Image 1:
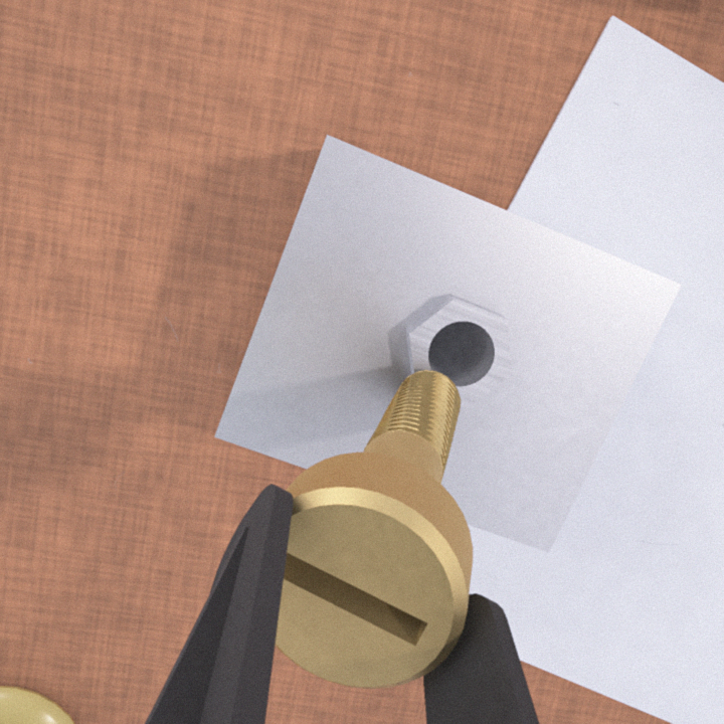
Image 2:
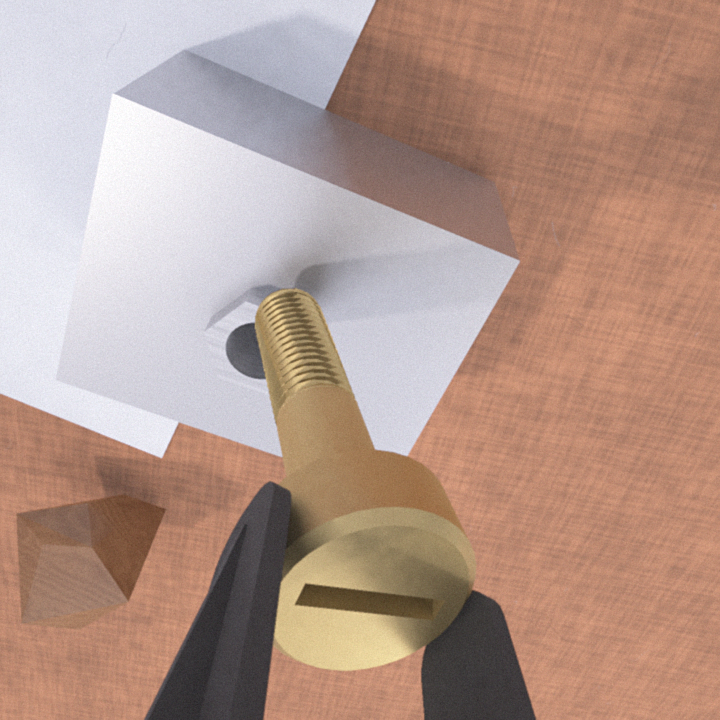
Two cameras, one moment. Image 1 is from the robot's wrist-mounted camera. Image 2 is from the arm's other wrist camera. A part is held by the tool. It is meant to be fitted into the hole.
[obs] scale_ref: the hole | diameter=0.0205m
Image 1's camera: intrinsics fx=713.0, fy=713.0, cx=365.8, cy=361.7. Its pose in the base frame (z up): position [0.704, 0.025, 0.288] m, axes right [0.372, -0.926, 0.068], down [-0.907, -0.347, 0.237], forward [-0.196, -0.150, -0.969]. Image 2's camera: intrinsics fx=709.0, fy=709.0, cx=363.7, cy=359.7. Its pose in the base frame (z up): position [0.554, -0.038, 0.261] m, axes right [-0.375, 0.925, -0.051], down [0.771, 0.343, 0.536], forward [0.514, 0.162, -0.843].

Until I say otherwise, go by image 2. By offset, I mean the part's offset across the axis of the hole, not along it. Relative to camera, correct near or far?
Far
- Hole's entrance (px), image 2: (258,351)
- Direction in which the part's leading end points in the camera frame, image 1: [0.21, -0.26, 0.94]
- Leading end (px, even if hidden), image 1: (428,400)

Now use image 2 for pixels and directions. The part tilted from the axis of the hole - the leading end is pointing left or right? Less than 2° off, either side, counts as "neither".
Left

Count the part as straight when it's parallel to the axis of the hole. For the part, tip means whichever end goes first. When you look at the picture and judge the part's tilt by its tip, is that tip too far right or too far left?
The tip is too far left.
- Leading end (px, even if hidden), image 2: (288,317)
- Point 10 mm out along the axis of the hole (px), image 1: (468,362)

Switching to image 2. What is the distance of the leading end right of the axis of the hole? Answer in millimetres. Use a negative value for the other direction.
5.3
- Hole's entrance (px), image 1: (461,354)
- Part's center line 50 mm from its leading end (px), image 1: (402,465)
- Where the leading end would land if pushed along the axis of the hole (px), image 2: (289,313)
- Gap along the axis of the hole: 2.6 mm
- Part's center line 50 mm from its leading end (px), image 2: (317,414)

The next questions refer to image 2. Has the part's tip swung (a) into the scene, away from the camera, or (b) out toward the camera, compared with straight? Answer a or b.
a

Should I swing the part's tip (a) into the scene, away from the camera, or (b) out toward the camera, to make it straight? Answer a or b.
b
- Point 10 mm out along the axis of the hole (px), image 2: (252,369)
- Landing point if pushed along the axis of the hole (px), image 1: (427,397)

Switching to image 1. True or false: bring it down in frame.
False
